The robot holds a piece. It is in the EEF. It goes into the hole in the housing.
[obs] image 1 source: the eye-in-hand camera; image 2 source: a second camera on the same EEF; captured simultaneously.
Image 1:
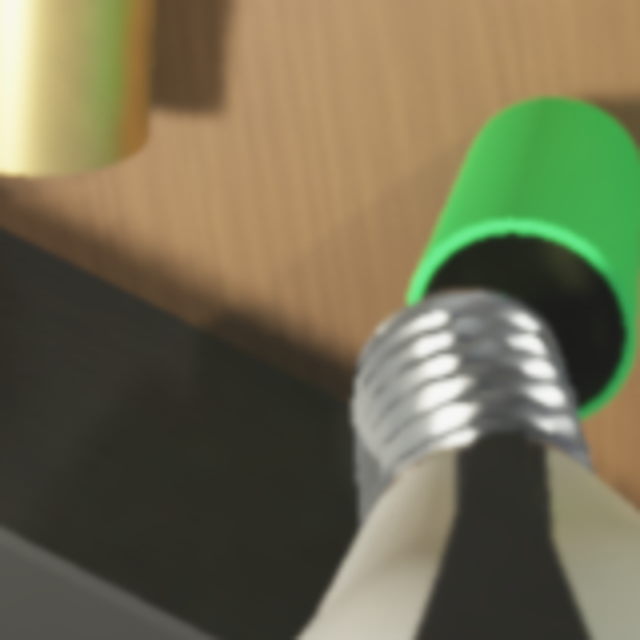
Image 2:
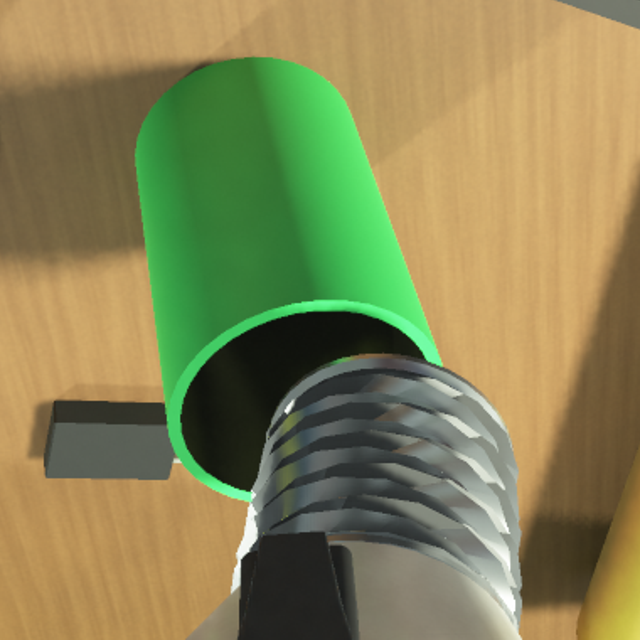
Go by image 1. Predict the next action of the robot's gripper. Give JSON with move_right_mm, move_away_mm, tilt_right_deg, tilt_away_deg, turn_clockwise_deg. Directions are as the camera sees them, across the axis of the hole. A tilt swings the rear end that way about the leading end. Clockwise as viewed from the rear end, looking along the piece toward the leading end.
{"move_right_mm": 6.4, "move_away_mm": -3.2, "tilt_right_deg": -19, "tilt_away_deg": -3, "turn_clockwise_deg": 0}
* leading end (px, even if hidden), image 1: [456, 371]
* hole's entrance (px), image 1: [520, 328]
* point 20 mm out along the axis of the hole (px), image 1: [498, 422]
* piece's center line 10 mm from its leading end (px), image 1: [467, 429]
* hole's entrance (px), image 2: [308, 407]
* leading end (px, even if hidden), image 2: [390, 449]
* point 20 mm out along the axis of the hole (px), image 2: [346, 565]
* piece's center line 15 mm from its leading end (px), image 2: [379, 561]
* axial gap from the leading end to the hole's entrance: 8.4 mm
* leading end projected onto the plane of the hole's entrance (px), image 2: [371, 389]
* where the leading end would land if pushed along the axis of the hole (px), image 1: [467, 334]
